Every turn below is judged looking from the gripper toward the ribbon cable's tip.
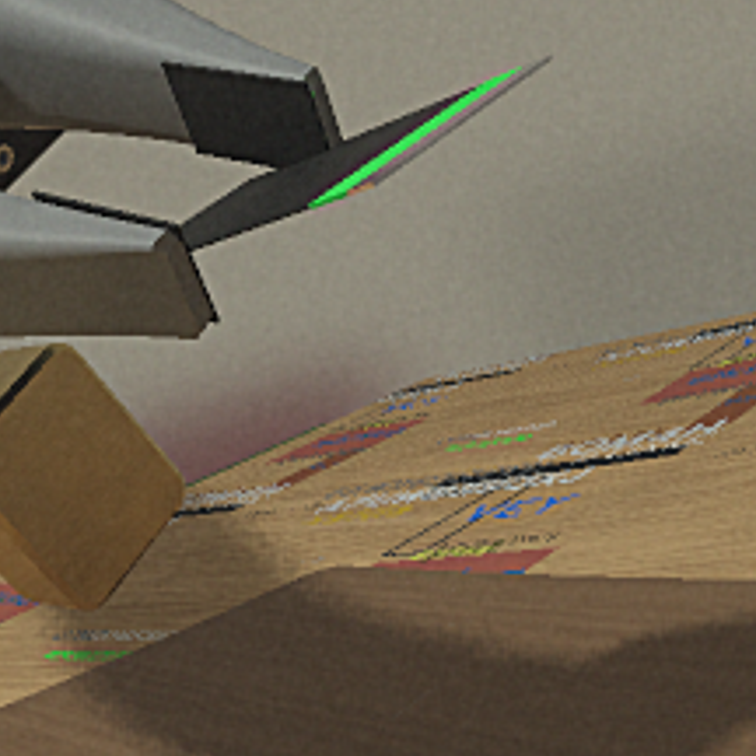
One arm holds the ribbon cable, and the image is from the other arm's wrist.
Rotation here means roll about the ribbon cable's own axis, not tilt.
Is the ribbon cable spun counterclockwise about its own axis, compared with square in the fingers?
Yes

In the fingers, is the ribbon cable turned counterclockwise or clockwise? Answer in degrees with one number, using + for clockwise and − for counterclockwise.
-13
